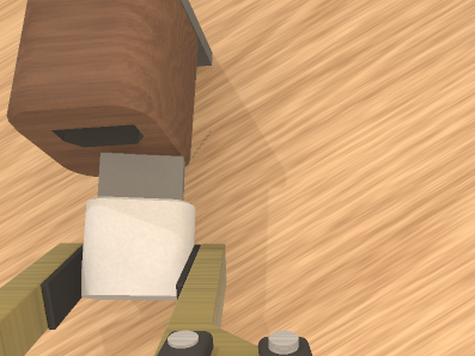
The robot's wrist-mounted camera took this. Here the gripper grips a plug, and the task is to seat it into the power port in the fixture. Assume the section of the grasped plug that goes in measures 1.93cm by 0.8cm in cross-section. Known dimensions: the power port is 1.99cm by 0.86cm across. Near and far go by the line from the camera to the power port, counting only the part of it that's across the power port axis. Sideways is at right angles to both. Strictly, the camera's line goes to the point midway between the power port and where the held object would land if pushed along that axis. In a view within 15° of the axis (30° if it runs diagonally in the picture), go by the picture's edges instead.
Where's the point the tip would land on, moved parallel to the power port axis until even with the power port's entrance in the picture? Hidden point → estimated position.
[145, 153]

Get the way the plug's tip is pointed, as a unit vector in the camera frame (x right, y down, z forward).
[0.00, -0.98, 0.18]

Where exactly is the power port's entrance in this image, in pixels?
[101, 136]

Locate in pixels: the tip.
[144, 159]

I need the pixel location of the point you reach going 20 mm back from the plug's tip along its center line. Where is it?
[140, 238]

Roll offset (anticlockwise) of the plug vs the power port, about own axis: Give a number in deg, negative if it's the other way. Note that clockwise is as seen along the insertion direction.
-16

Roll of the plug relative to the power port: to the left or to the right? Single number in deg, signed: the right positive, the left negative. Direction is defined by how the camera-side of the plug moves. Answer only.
+16

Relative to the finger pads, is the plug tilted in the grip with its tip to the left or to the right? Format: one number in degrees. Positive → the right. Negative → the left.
0

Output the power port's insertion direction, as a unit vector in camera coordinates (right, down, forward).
[0.01, -0.96, 0.27]

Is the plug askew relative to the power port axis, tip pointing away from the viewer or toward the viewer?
toward

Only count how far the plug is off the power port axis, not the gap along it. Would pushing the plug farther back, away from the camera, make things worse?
Yes

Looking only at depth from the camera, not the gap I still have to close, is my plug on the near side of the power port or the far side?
It's on the far side.

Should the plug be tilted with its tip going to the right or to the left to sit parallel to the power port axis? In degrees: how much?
2° right

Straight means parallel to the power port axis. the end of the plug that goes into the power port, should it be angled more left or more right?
right
